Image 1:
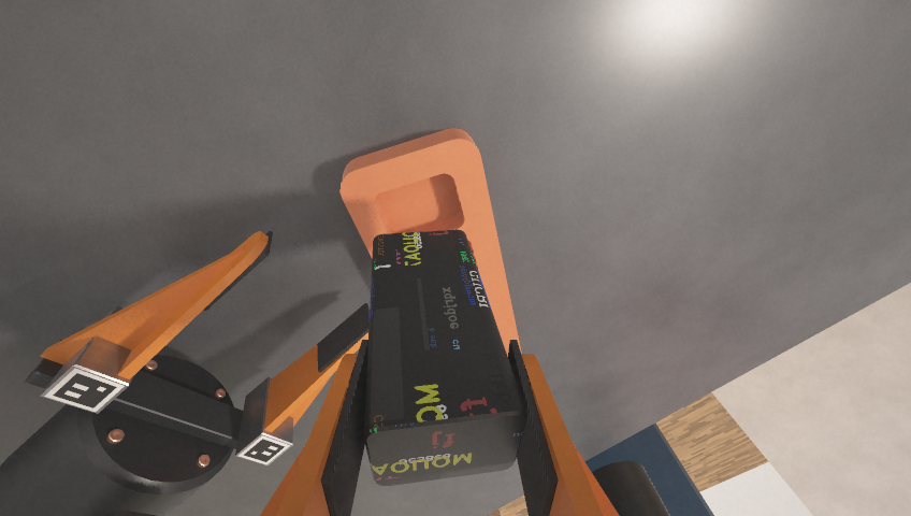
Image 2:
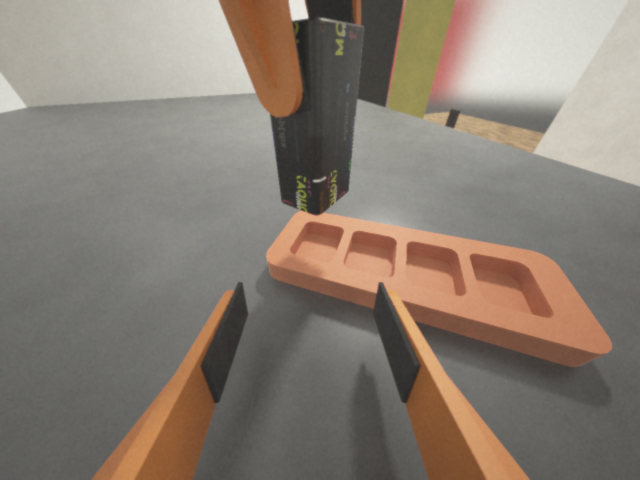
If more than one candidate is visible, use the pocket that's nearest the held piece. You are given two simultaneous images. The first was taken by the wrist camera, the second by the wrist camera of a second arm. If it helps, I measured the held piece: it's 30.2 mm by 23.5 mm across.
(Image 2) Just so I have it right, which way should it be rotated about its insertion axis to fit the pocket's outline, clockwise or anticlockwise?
Anticlockwise
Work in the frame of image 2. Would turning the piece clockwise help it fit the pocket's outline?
No.
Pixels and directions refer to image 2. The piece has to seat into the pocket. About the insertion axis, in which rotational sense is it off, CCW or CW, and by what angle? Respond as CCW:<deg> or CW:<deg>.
CW:16
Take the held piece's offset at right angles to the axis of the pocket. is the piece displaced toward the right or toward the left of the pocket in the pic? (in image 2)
toward the left
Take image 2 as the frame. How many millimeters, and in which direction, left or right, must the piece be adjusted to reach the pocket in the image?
0.9 mm, right
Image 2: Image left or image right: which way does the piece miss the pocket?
Image left
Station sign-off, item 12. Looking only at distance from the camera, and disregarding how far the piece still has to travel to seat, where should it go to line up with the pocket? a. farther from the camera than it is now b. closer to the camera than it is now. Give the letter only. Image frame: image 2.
a
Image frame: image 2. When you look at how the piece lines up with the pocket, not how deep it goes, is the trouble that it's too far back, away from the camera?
No
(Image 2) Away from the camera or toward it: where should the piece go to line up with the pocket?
Away from it
